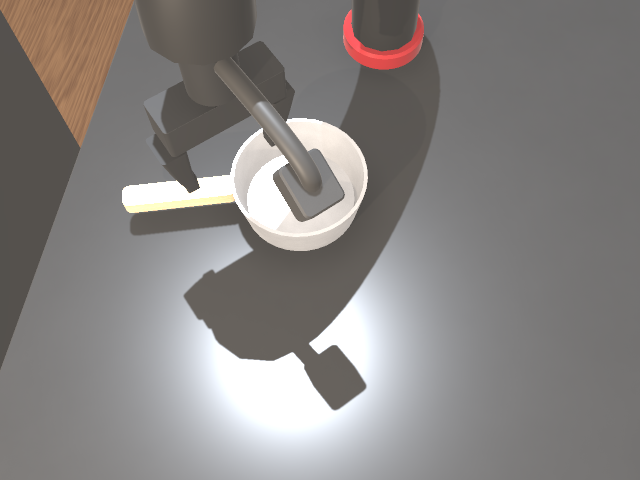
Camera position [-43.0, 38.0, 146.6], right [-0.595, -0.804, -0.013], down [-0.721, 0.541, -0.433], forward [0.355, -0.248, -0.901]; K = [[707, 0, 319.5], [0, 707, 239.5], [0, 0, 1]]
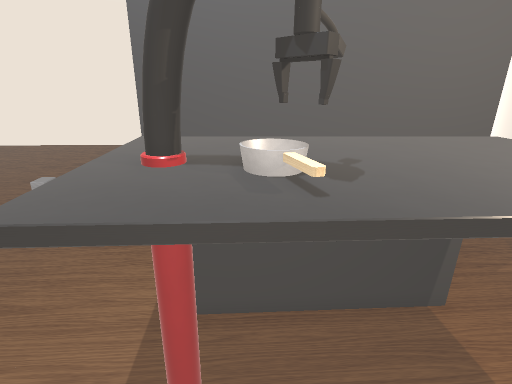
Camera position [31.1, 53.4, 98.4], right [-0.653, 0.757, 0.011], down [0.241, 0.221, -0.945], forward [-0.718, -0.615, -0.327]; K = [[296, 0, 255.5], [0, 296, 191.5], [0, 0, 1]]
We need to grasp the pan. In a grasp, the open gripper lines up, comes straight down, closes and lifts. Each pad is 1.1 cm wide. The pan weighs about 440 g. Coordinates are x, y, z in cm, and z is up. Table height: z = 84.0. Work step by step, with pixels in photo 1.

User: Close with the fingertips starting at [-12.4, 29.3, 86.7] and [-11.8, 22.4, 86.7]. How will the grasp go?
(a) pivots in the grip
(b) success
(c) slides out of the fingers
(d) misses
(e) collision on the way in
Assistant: Open fingertips: [210, 231] and [266, 189]
Their height above the table: 2.7 cm
Way in: clear.
The fingers overlap it by 2.0 cm from their tips.
Width at the pads: 1.0 cm
Once gripped, the pads press on it about 15° from head-on.
Weight: about 440 g
Center of mass: [292, 191], 5.5 cm horizontally from the middle of where it's gripped
That's more twist than the pads can resist.
Answer: a
